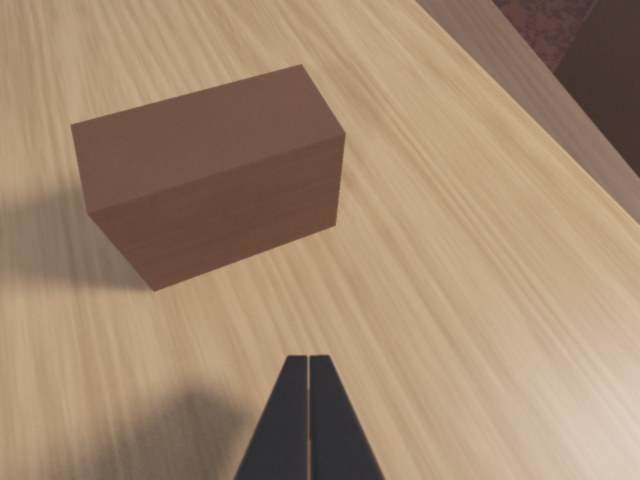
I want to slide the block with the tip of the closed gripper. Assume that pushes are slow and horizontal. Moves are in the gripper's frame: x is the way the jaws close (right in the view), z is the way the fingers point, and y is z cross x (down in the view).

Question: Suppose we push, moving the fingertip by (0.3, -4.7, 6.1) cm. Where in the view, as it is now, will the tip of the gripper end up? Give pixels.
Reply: (316, 157)

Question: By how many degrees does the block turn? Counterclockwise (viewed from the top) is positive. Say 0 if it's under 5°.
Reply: 25

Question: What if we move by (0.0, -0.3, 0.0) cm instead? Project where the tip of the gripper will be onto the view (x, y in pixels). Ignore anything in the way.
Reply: (308, 370)
